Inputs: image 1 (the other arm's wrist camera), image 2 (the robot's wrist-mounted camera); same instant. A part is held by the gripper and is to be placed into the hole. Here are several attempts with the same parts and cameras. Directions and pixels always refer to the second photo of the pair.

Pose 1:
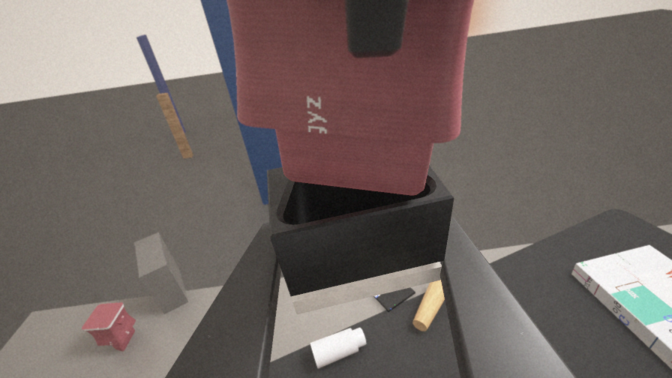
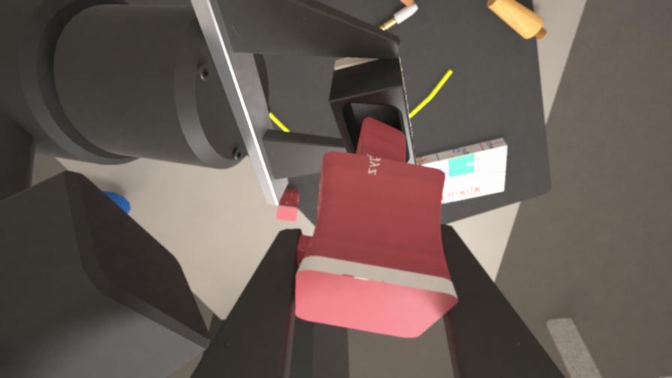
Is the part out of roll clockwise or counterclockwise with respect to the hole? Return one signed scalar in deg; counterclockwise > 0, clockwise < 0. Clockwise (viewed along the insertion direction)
-23

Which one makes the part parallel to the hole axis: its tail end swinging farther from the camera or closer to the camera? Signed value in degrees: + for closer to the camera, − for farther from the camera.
+4

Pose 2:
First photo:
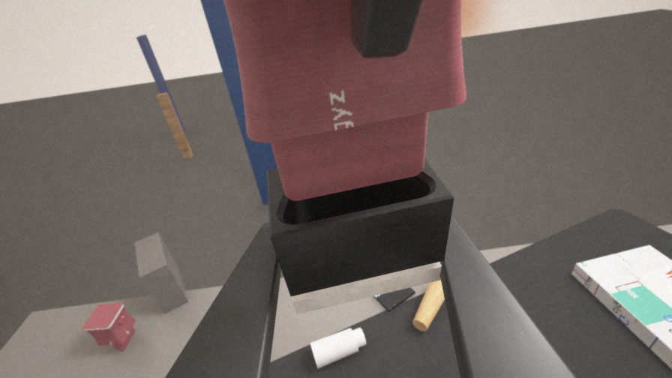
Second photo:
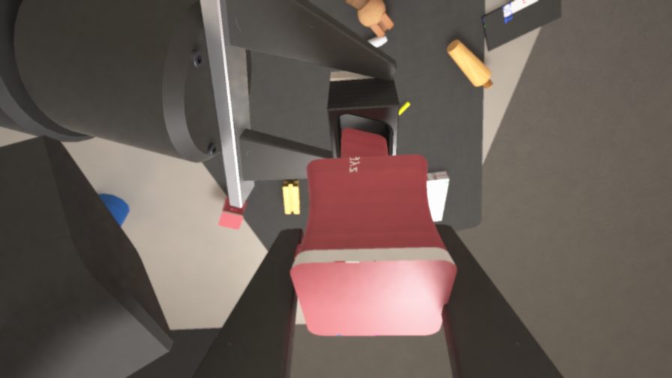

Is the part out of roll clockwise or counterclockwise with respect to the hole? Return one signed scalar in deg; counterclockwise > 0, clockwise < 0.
0

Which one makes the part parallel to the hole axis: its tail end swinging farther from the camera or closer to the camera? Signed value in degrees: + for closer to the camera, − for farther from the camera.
0

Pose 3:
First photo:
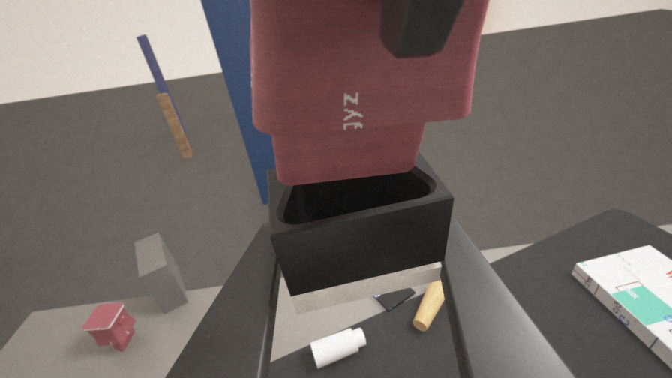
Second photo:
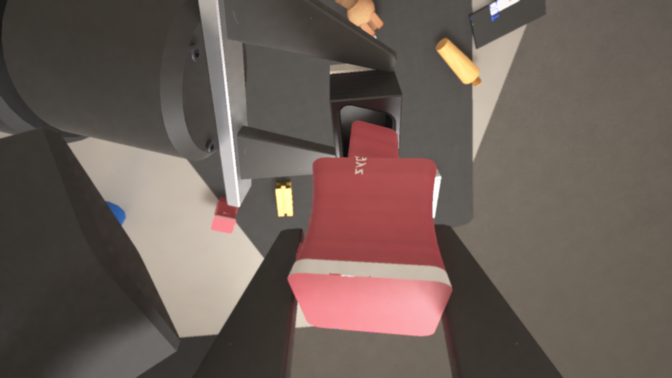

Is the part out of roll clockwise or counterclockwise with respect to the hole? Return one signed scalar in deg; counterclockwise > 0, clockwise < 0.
0

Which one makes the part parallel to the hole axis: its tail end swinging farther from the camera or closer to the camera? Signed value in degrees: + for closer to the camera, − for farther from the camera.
+6

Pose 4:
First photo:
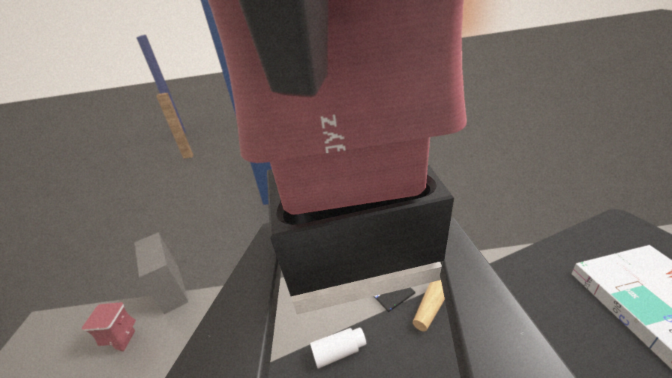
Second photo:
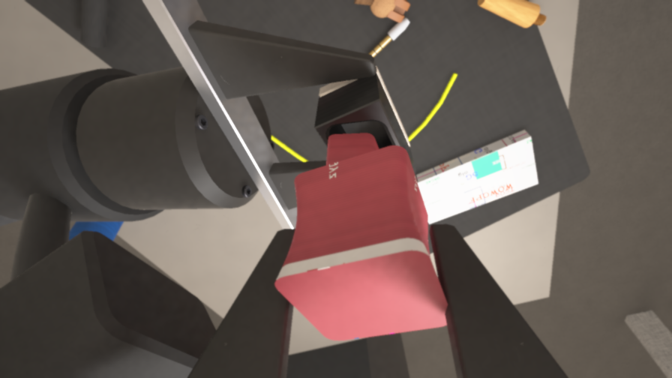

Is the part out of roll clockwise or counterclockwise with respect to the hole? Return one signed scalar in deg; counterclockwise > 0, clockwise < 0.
-5

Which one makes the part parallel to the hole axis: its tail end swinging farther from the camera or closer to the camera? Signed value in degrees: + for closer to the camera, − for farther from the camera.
0

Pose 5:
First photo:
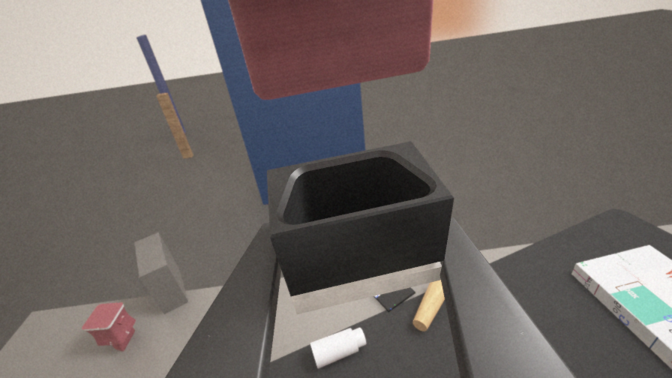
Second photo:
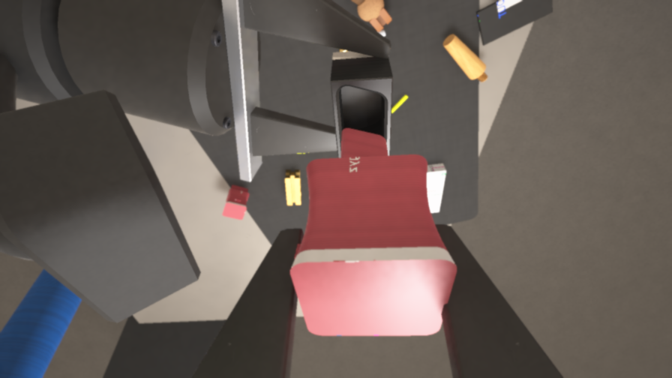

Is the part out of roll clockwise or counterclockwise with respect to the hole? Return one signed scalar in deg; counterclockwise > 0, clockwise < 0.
0

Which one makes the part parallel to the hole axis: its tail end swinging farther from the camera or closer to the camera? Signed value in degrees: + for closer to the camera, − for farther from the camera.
0
